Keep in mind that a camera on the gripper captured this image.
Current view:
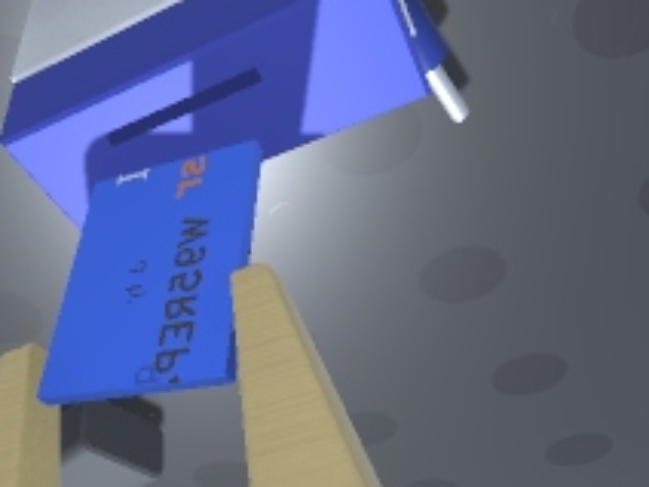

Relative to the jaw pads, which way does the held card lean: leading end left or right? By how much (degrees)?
11° right

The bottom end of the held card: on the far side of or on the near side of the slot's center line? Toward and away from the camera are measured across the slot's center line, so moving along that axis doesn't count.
Near side

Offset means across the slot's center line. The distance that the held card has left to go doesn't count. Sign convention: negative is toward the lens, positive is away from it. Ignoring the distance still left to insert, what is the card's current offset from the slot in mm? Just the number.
-1

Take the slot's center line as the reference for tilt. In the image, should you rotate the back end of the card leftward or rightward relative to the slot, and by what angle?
Rightward, 8°

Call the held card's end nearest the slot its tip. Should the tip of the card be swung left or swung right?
It should be swung left.

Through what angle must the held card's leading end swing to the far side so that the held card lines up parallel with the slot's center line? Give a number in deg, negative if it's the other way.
8

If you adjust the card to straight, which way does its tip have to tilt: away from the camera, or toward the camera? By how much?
Away from the camera, 8 degrees
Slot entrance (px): (181, 108)
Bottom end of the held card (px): (175, 166)
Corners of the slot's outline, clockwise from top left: (104, 134), (255, 66), (263, 80), (113, 146)
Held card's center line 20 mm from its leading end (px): (148, 297)
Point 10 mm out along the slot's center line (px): (180, 153)
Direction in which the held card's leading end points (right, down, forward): [0.13, -0.81, 0.57]
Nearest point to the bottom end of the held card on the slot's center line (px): (180, 173)
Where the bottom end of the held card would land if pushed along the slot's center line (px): (177, 101)
